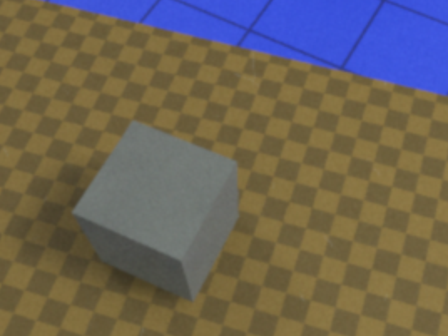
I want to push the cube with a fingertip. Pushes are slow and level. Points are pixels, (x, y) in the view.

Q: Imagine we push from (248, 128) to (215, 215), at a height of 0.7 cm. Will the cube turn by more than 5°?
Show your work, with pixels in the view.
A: In the view, it goes mostly down.
The center of mass is at (164, 214). Projected to the push's height, it's at (169, 231).
The push's line passes right of the center of mass.
Pushing down, right of the center of mass, turns it clockwise.
Answer: Yes.
